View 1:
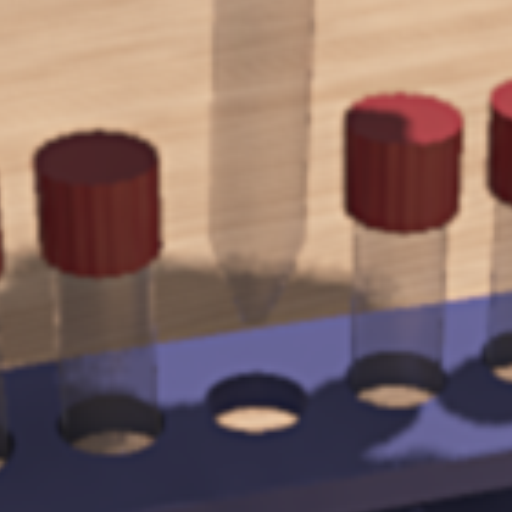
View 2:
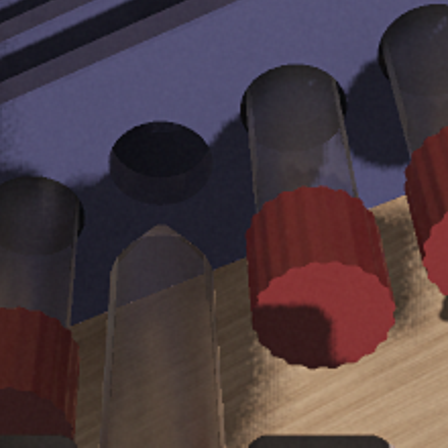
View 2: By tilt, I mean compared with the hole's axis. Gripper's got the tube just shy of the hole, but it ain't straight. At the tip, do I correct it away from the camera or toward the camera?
Toward
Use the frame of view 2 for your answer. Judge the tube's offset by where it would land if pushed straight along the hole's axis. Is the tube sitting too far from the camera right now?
Yes
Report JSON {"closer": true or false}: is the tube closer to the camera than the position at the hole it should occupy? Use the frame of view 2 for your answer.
{"closer": false}
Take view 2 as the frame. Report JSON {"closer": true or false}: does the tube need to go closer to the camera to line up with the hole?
{"closer": true}
